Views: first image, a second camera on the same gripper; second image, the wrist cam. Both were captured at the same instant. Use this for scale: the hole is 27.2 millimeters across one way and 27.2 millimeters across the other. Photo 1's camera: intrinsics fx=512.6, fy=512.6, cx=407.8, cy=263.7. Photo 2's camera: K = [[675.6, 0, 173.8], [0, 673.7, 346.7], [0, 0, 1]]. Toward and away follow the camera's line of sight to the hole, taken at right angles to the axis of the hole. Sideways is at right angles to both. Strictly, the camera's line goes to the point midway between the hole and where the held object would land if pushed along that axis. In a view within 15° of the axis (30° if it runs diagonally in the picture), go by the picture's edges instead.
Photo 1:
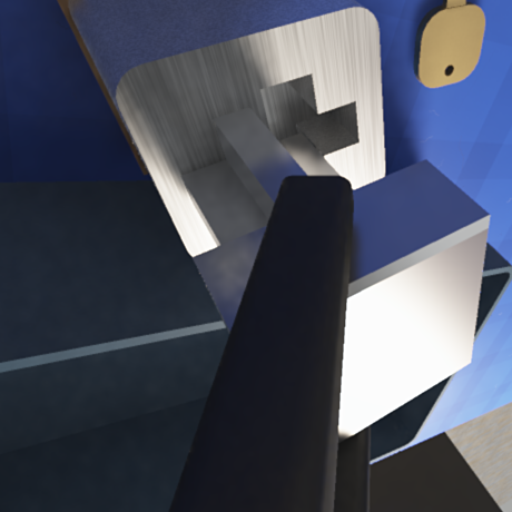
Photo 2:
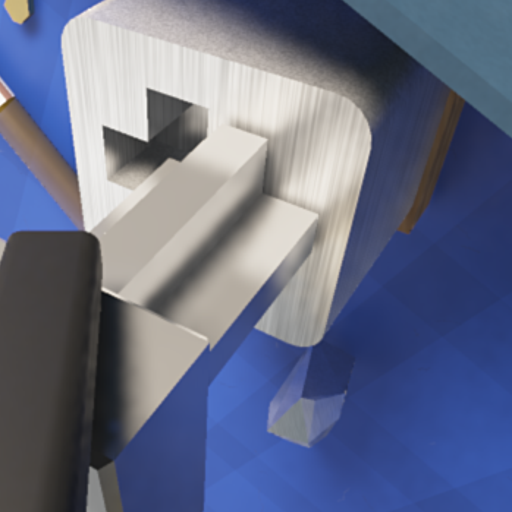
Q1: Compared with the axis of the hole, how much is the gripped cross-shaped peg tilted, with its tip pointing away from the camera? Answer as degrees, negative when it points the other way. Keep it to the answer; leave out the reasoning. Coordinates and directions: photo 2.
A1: -2
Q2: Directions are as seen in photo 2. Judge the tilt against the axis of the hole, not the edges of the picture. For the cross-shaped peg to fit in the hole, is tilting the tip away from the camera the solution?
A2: Yes
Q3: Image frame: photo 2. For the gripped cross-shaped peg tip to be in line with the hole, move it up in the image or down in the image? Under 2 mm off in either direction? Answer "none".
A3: up
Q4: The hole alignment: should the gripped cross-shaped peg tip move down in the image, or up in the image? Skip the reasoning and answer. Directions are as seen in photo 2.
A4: up
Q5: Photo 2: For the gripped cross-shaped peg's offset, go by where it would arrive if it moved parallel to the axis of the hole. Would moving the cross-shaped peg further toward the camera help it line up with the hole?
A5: No
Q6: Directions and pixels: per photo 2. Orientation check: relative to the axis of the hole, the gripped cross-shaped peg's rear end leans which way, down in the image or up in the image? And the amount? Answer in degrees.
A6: 1 deg down
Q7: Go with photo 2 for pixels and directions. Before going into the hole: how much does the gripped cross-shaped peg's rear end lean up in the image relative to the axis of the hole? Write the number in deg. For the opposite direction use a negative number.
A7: -1
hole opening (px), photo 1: x=298, y=144
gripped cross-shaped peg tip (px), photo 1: x=248, y=168
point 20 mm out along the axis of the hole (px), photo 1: x=347, y=200
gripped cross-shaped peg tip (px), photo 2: x=239, y=204
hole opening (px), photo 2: x=176, y=181
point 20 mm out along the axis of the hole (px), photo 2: x=94, y=255
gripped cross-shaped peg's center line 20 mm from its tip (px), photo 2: x=161, y=289
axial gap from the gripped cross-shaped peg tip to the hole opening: 0.6 mm
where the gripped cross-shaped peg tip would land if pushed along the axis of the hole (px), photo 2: x=241, y=202
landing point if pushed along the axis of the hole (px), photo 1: x=246, y=166
